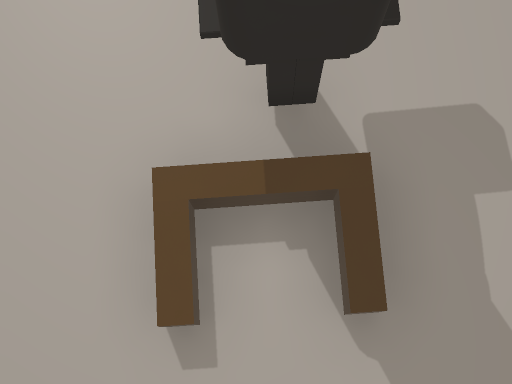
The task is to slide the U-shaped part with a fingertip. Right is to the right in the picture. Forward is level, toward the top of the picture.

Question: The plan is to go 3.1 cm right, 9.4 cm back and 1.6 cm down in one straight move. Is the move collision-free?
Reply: No
